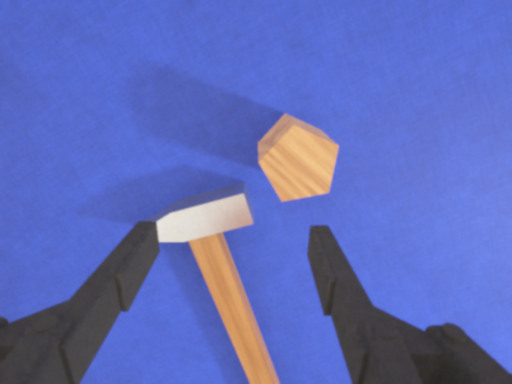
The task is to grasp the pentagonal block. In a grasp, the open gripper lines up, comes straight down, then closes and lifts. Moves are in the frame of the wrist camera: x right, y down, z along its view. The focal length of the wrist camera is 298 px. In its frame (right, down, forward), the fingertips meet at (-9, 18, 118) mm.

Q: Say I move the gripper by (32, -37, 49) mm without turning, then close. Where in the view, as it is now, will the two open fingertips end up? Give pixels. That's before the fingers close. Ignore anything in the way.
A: (245, 157) and (350, 160)

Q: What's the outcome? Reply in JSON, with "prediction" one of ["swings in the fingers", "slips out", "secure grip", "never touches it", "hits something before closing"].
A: {"prediction": "secure grip"}

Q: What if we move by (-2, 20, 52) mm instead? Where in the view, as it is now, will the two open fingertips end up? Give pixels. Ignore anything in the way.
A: (185, 258) and (289, 260)

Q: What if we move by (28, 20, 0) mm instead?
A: (229, 286) and (378, 289)

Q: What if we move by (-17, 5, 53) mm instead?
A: (159, 231) and (262, 233)

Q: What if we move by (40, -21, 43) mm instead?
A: (259, 186) and (368, 188)

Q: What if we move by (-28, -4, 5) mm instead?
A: (95, 226) and (238, 229)

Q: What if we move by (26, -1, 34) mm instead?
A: (231, 224) and (347, 227)

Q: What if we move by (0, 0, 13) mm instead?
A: (168, 232) and (303, 235)

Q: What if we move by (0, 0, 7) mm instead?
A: (164, 234) and (305, 237)
